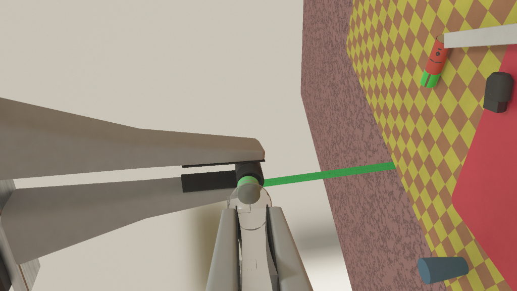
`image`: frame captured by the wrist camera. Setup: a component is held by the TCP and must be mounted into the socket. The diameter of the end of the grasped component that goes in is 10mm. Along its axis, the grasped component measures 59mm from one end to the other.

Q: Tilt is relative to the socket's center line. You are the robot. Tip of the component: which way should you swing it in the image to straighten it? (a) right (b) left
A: b

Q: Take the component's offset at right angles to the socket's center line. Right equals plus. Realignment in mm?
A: 1 mm
